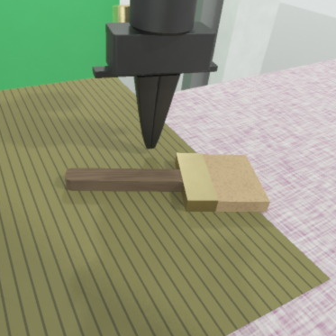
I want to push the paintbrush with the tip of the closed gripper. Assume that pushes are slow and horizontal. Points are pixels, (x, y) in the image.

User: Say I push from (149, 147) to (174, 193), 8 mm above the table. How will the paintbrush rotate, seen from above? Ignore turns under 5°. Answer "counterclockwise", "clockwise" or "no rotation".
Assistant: counterclockwise
